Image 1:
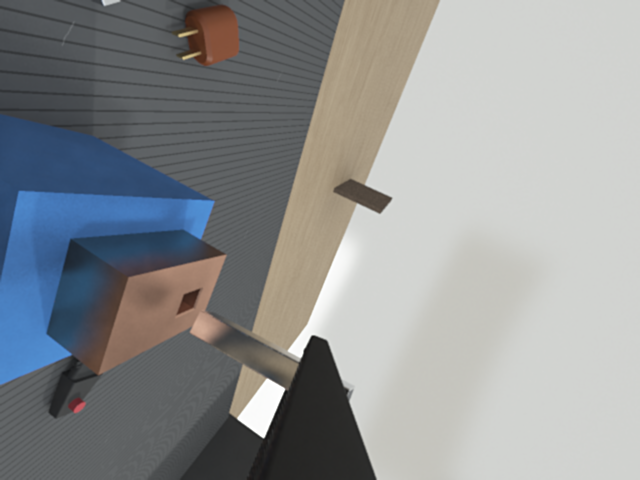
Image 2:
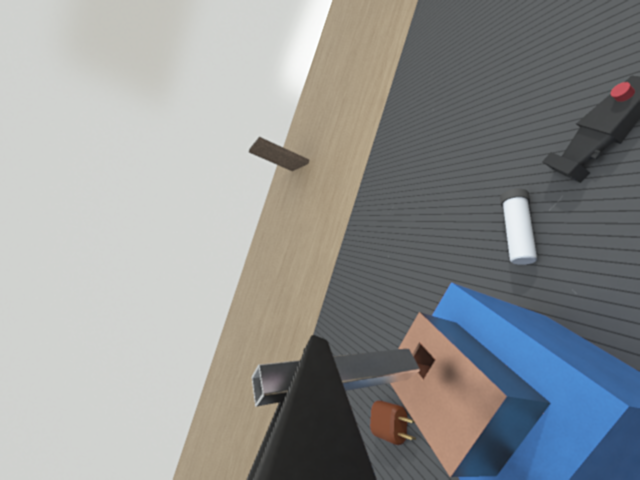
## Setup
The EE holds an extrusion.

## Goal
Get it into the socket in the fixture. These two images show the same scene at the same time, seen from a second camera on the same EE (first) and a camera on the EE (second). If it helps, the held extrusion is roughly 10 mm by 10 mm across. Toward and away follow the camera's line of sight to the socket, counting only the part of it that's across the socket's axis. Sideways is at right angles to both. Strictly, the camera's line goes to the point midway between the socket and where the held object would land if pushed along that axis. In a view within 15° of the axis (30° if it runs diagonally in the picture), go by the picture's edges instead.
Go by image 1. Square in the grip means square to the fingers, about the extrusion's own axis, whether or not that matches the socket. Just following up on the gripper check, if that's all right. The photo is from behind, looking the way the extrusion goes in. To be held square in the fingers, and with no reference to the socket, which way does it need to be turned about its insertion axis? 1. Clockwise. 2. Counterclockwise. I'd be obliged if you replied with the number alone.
2

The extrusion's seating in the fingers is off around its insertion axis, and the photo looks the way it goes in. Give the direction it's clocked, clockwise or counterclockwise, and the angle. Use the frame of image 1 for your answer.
clockwise, 22°

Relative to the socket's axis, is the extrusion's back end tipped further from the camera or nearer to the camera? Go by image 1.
Nearer

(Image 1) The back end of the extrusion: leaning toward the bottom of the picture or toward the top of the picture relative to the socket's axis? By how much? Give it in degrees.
4 deg up

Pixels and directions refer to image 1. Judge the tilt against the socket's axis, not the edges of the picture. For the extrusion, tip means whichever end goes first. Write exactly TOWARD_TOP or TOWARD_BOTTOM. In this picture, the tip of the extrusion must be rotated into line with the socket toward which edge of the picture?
TOWARD_TOP

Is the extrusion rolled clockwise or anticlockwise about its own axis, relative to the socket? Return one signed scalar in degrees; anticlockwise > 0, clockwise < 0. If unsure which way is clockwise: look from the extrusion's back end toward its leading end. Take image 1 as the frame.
-23

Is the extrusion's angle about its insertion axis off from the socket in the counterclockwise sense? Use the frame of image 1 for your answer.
No.

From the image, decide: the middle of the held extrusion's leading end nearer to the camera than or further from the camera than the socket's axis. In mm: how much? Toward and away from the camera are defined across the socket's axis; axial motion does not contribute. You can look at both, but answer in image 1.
4 mm nearer

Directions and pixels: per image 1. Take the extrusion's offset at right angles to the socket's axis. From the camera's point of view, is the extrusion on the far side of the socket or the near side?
The near side
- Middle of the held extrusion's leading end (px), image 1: (203, 322)
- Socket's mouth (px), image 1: (189, 302)
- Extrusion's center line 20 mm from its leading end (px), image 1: (239, 343)
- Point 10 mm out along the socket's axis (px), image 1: (207, 313)
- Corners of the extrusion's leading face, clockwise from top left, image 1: (201, 309), (215, 312), (205, 334), (189, 333)
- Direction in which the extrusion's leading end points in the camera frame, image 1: [-0.87, -0.29, 0.39]
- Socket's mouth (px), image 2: (420, 361)
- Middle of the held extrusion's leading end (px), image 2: (407, 364)
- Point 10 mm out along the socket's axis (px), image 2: (404, 357)
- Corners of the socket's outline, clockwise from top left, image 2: (419, 343), (434, 359), (422, 379), (408, 362)
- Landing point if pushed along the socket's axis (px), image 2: (428, 367)
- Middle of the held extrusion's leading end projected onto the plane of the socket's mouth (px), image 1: (180, 307)

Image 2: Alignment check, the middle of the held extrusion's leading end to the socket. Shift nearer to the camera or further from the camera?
Further
